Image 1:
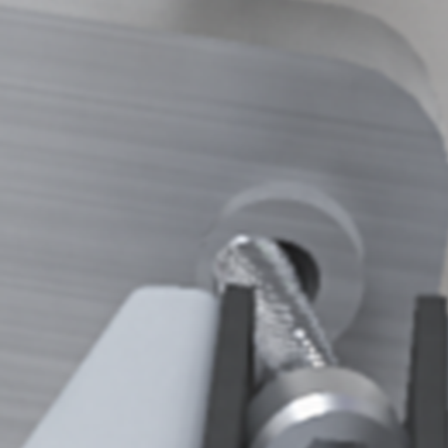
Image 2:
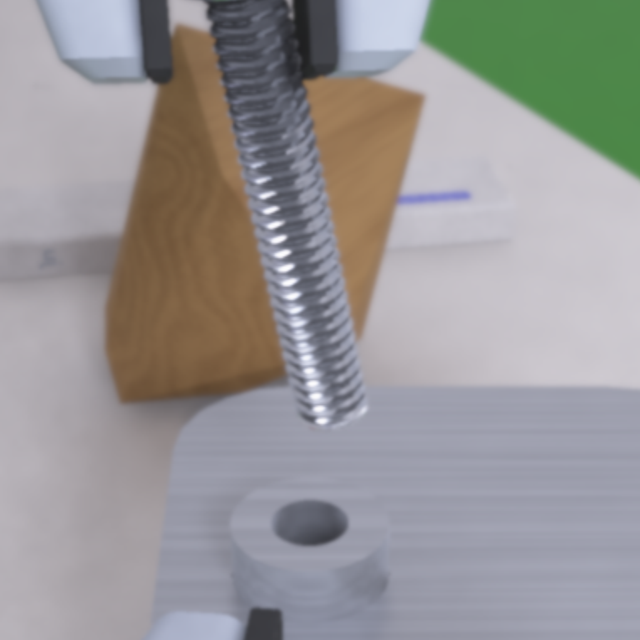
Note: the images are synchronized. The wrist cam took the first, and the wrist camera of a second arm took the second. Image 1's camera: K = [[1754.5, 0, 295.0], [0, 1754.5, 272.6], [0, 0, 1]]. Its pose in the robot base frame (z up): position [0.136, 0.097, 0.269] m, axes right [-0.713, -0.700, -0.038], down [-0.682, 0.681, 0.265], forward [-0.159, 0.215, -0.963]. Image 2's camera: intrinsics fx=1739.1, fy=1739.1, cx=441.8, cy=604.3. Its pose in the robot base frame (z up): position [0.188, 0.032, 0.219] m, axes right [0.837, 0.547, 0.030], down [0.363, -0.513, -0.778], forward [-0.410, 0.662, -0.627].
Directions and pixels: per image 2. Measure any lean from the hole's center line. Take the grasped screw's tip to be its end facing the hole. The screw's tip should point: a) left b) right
a
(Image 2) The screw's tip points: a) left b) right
b
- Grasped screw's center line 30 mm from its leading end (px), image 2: [257, 55]
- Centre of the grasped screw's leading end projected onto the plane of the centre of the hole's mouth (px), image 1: [261, 227]
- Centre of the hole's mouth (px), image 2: [309, 522]
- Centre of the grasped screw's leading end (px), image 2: [333, 411]
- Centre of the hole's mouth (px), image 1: [279, 279]
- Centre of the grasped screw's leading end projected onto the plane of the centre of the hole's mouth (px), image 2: [334, 551]
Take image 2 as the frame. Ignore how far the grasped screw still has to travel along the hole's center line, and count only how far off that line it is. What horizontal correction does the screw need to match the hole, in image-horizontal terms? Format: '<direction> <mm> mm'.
left 2 mm
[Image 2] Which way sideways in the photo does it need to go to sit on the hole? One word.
left
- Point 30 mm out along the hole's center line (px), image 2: [303, 206]
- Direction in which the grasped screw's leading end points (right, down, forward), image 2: [0.13, 0.75, 0.64]
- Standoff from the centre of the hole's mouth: 14 mm
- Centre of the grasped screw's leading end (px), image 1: [250, 272]
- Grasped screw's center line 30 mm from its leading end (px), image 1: [304, 409]
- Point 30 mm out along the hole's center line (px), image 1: [258, 400]
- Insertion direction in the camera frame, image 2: [-0.03, 0.78, 0.63]
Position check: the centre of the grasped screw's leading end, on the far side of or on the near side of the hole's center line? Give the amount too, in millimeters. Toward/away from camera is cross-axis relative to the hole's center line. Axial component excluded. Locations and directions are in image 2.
Near side, 4 mm
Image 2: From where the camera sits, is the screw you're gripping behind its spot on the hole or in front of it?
In front
